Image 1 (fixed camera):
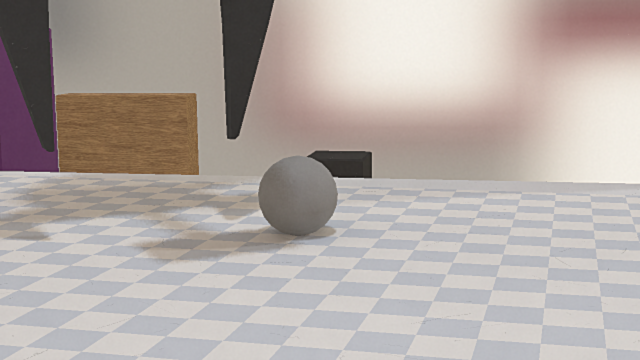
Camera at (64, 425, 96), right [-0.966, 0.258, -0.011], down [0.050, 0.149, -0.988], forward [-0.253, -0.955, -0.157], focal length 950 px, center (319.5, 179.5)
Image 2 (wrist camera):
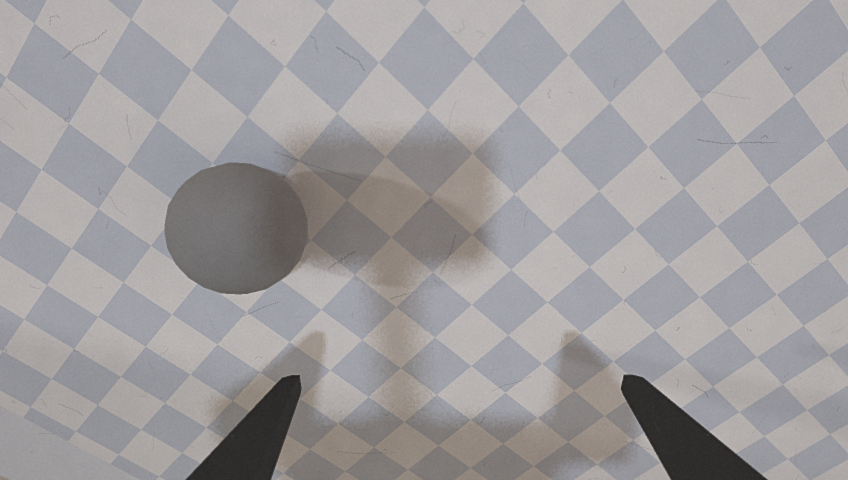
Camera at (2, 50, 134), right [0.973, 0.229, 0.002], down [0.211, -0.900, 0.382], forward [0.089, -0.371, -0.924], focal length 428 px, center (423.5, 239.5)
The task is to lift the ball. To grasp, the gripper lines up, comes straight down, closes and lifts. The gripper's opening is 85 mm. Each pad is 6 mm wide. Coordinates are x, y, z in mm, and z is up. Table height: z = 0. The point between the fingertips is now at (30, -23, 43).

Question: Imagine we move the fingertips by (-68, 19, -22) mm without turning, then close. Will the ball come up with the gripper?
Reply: Yes

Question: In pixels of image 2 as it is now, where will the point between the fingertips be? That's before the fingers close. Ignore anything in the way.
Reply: (237, 230)

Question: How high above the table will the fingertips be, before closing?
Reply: 21 mm

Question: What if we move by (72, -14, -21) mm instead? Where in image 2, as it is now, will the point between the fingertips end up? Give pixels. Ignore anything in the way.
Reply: (651, 410)

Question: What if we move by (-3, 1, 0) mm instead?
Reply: (452, 375)

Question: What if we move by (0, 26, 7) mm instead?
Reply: (493, 314)

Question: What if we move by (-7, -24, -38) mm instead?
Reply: (417, 357)
